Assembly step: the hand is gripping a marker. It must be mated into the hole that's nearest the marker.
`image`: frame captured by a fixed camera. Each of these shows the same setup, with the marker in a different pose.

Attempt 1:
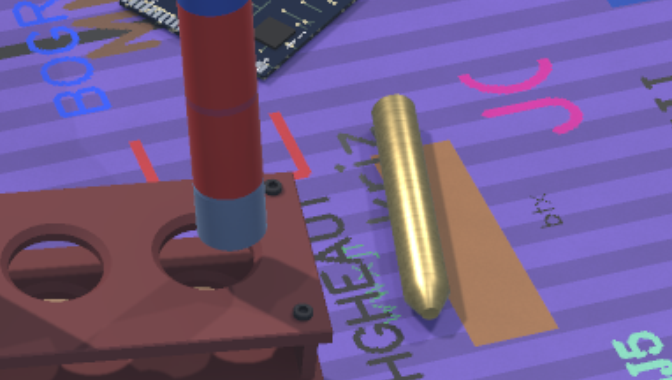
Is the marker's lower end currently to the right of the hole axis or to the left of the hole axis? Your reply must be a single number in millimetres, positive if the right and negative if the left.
5

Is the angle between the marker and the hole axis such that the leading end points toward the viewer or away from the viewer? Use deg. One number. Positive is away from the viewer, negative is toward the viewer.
-3

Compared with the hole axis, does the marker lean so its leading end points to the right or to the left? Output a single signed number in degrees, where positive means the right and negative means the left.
7

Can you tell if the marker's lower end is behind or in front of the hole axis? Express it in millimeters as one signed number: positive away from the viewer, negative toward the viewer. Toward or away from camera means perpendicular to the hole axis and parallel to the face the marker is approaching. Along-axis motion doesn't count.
-4
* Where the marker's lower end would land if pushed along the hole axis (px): (229, 265)
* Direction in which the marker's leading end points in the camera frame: [0.11, 0.72, 0.69]

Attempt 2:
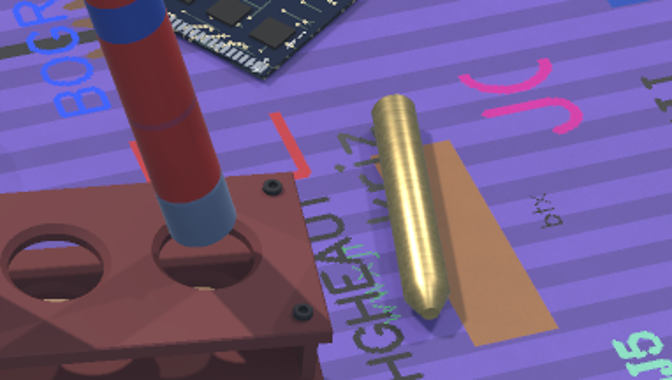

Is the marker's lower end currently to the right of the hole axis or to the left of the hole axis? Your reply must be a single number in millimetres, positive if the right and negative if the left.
-1

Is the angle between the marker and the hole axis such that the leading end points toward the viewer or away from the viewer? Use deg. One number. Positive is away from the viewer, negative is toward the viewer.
4

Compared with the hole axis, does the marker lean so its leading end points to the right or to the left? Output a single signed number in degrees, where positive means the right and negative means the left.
16

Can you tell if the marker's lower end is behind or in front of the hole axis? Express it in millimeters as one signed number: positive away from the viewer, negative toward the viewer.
1
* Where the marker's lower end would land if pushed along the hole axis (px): (202, 247)
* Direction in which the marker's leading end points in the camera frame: [0.28, 0.62, 0.73]

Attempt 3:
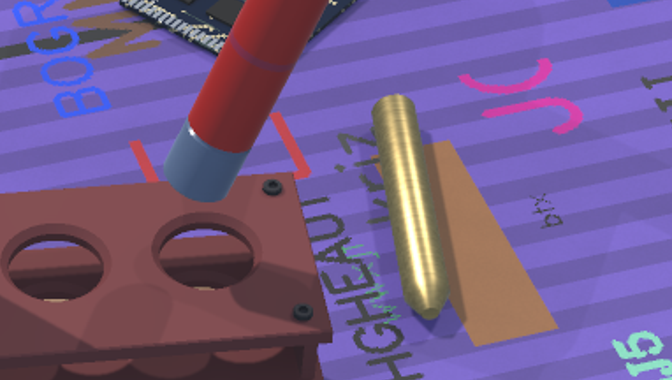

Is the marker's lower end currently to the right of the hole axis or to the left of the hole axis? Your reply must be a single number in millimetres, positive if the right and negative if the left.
-4

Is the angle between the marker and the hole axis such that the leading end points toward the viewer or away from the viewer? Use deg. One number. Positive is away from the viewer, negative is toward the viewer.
-6

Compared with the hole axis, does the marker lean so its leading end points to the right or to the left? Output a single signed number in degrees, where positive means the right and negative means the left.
-19

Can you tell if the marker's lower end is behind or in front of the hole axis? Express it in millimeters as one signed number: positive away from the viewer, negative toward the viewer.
-2
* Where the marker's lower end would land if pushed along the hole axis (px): (189, 254)
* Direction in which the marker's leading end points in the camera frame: [-0.34, 0.69, 0.64]

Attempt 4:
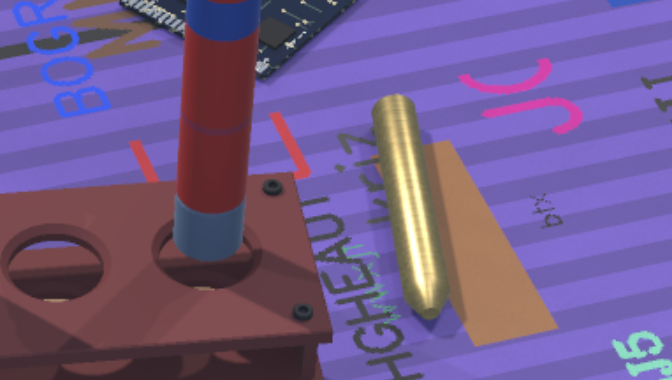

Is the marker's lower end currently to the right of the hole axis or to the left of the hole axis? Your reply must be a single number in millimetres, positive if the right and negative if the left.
0

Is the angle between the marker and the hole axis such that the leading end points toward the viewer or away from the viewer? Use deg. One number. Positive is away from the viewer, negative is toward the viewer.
0

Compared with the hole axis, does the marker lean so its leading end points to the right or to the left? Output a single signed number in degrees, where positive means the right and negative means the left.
0

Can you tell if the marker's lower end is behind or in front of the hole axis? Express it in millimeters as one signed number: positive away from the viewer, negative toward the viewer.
0
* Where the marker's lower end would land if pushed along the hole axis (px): (206, 250)
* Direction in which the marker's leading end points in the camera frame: [0.00, 0.68, 0.73]
